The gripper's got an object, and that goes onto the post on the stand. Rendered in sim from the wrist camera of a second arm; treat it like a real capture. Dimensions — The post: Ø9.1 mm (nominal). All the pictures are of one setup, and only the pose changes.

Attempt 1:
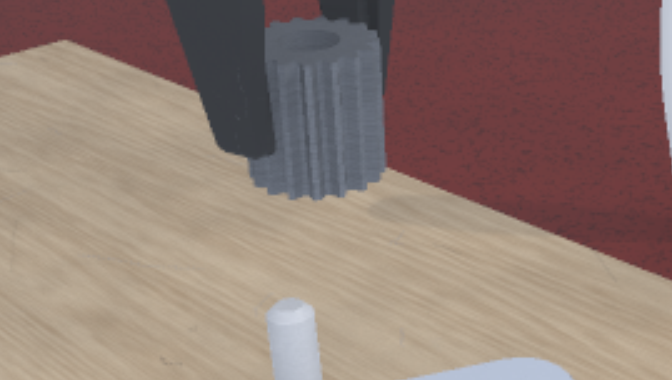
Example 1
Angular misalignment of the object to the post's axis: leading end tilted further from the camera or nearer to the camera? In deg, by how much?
further, 3 degrees
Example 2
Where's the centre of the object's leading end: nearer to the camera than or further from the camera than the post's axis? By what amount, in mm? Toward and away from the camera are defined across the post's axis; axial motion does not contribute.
nearer, 9 mm
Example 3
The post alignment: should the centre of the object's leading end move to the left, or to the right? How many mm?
left, 8 mm
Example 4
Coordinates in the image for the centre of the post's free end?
(288, 304)
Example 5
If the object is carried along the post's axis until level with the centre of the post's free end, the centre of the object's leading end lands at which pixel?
(334, 321)

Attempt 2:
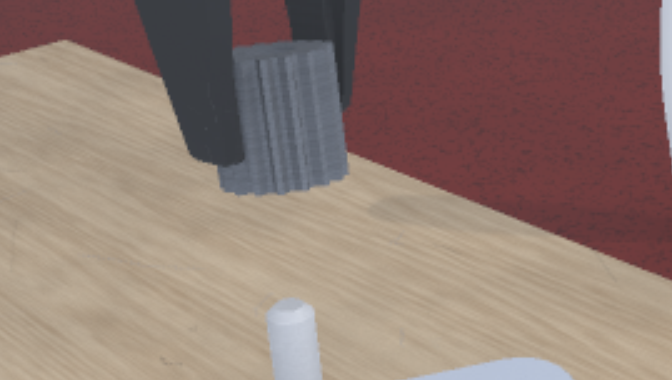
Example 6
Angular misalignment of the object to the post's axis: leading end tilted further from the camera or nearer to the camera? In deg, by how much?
nearer, 10 degrees
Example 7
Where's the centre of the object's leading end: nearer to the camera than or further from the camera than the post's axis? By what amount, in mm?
further, 4 mm
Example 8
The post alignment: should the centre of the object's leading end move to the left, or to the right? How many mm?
left, 2 mm
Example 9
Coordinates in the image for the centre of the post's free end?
(288, 304)
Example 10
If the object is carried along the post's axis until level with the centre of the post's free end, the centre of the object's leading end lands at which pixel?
(299, 293)

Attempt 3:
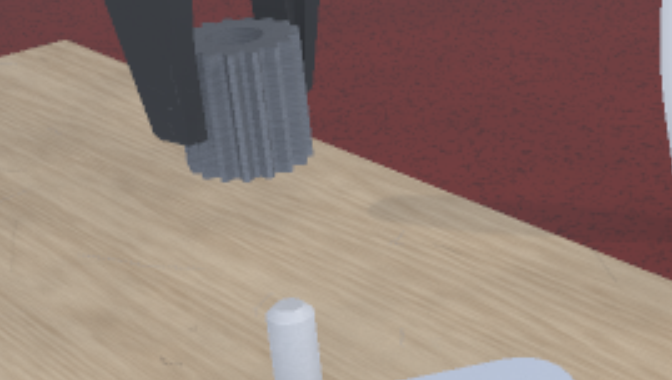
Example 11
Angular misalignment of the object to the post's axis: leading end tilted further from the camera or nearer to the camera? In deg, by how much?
0 degrees
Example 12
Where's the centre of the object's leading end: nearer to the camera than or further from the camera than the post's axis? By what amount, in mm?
further, 14 mm
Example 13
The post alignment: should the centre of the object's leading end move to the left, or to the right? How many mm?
right, 3 mm
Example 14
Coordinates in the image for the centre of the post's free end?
(288, 304)
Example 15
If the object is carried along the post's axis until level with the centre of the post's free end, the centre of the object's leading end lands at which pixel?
(266, 274)

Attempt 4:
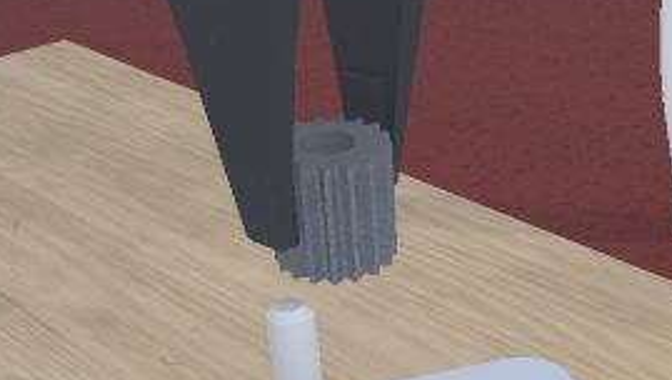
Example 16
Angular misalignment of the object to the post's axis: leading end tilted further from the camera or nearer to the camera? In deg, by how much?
further, 4 degrees
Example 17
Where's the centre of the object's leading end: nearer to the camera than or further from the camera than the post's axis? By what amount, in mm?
further, 10 mm
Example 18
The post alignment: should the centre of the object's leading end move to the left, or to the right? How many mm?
left, 10 mm
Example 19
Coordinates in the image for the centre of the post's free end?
(288, 304)
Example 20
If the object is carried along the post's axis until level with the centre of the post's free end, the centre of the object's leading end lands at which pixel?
(339, 275)

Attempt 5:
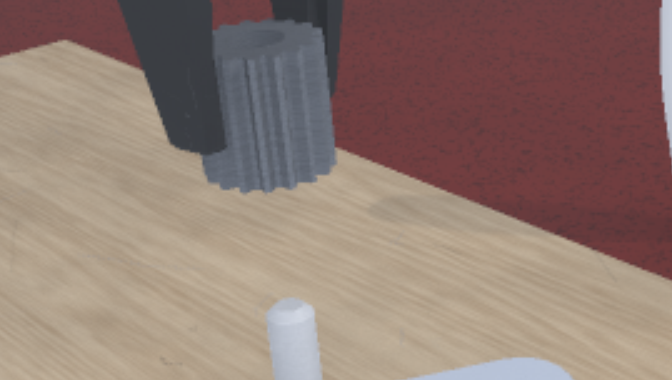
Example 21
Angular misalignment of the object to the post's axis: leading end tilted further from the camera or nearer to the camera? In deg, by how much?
0 degrees
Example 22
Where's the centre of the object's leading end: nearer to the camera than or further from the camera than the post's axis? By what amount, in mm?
0 mm
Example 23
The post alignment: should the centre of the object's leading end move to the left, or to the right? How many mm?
0 mm
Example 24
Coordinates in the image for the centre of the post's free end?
(288, 304)
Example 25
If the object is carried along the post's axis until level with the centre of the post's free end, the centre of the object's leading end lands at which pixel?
(288, 304)

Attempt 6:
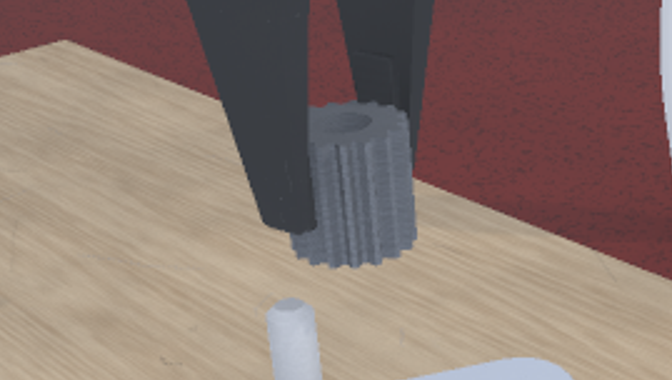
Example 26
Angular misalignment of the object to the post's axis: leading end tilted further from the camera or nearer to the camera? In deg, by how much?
0 degrees
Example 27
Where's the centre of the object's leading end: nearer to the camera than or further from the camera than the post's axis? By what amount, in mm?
further, 3 mm
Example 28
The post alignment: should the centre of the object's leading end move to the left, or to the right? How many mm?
left, 14 mm
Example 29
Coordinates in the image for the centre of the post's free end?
(288, 304)
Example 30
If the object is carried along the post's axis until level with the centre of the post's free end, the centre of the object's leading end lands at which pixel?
(359, 289)

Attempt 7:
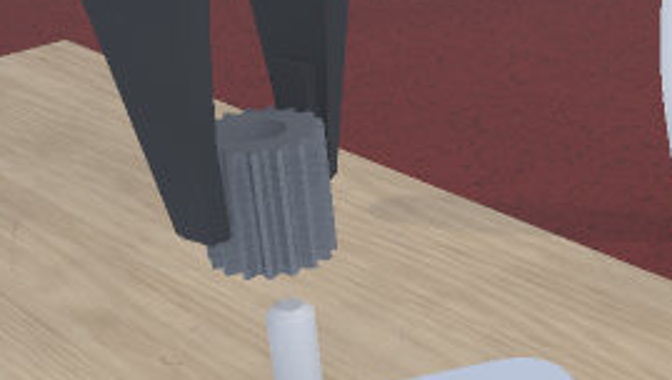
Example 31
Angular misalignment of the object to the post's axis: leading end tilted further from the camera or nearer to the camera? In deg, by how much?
0 degrees
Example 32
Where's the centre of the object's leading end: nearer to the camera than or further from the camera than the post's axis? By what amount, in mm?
nearer, 1 mm
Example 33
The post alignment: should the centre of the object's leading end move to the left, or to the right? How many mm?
right, 2 mm
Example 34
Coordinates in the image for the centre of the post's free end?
(288, 304)
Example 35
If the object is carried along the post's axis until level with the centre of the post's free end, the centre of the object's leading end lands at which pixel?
(280, 308)

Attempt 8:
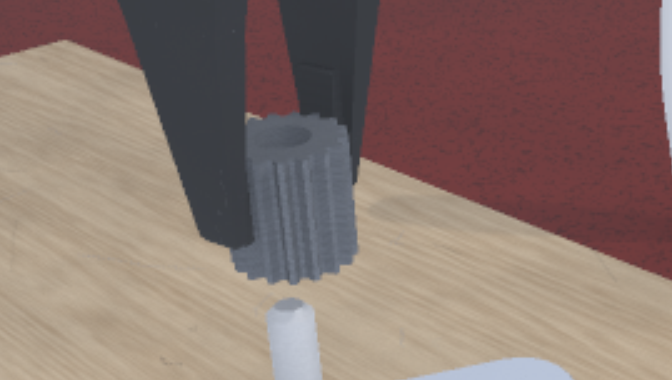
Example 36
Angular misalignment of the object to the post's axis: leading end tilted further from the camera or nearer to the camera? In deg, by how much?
further, 2 degrees
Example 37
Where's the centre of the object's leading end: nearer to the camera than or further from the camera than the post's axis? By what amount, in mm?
further, 2 mm
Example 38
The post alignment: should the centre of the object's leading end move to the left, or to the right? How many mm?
left, 2 mm
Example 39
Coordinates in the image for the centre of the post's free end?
(288, 304)
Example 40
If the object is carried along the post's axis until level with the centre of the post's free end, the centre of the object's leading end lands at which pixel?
(300, 298)
